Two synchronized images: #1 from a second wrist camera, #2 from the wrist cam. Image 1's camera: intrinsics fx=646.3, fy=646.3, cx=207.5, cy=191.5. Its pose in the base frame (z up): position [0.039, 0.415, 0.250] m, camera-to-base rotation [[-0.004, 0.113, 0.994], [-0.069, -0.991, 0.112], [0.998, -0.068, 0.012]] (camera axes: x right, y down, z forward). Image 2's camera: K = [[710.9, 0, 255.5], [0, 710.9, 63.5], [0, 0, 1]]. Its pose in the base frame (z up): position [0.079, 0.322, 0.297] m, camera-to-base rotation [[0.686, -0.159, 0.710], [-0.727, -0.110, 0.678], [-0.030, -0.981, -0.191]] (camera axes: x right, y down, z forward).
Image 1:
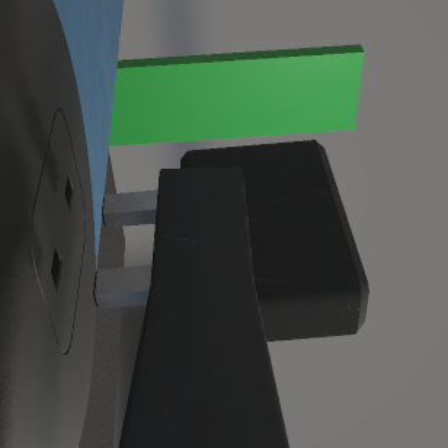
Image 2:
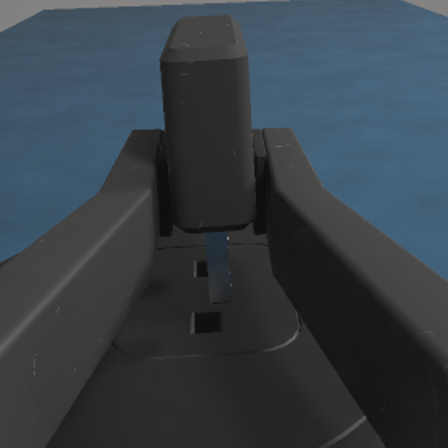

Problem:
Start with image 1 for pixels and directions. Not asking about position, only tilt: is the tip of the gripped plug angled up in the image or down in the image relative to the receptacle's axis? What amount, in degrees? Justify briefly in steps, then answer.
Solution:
Tip at (99, 247)
30 mm back along its center line: (248, 234)
If it were straight, that would be at (248, 237)
The difference has a component of 2.5 px up in the image
At about 4.98 px/mm, that's 2.5 / 4.98 = 0.5 mm
Its back end leans asin(0.5 / 30) = 1° that way, so its tip points down in the image
=> 1° down

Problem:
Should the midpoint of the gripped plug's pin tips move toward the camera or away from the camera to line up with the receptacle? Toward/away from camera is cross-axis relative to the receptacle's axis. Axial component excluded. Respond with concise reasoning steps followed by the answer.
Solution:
Image 1: tip at (99, 247), receptacle at (63, 226)
Image 2: tip at (220, 268), receptacle at (207, 292)
Let g be the gap along the axis, d the offset away from image 1's camera, and s the offset downward in image 1
s ≈ 4.7 mm
In image 1 it looks 6.8 mm out along the axis: 0.98 g + 0.21 d = 6.8
In image 2 it looks 2.8 mm across the axis (right is positive): 0.71 d + 0.7 s = 2.8
Solving: g = 7.1 mm, d = -0.7 mm
=> Away

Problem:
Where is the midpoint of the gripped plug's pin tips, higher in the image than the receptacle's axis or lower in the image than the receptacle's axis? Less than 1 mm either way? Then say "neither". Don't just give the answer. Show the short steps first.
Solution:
Tip at (99, 247), receptacle at (63, 226)
Gap along the axis ≈ 7.1 mm
Pushed straight in, it lands at (64, 250)
Its miss has a component of 23.5 px down in the image
Scale that way ≈ 4.97 px/mm
Offset = 23.5 / 4.97 = 4.7 mm
=> Lower

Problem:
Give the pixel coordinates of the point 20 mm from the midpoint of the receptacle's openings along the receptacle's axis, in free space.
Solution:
(162, 219)

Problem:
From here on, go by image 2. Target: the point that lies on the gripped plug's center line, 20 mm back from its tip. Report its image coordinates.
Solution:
(213, 174)

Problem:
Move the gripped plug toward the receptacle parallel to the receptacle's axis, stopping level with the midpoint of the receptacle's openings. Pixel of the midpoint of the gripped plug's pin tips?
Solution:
(221, 300)

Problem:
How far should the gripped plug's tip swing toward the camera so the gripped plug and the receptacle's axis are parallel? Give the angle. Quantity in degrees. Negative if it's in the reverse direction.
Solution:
0
